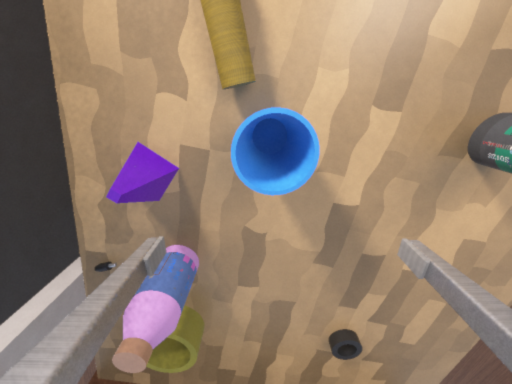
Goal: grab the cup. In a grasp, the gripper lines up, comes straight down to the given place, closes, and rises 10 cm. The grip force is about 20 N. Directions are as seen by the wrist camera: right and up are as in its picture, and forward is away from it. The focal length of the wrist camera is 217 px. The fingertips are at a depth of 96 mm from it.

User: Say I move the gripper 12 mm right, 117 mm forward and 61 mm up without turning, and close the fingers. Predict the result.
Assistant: It's held firmly, and lifts cleanly.
